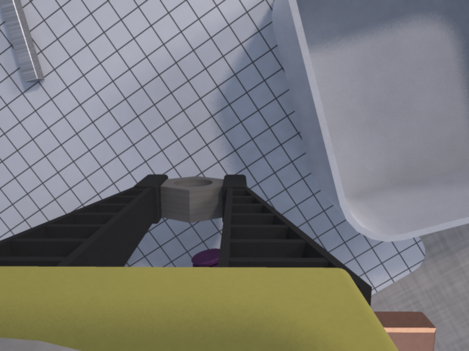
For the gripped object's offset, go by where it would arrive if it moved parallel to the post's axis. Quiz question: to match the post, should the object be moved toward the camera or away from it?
Away from it

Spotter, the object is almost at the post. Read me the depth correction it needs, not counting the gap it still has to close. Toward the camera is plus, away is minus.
-5.3 mm

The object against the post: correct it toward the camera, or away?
away

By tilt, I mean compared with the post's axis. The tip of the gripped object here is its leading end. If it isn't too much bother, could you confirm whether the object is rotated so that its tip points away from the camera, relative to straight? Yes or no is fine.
Yes

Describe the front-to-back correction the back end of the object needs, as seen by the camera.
Leaning away from the camera

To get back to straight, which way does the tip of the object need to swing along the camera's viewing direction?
Toward the camera

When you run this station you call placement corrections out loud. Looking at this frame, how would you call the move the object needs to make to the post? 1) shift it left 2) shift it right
2

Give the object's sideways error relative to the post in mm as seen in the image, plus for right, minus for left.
-1.0 mm

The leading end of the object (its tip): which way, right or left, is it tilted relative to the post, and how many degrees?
Left, 12.7°
